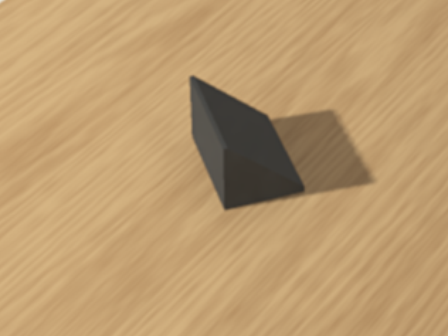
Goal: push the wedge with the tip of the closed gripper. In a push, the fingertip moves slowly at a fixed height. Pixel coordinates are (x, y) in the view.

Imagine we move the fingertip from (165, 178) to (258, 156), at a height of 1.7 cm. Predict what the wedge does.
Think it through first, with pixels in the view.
In the view, it goes mostly right.
The center of mass is at (235, 145). Projected to the push's height, it's at (235, 138).
The push's line passes below the center of mass.
Pushing right, below the center of mass, turns it counterclockwise.
Answer: It slides, and turns counterclockwise by about 45° (seen from above).
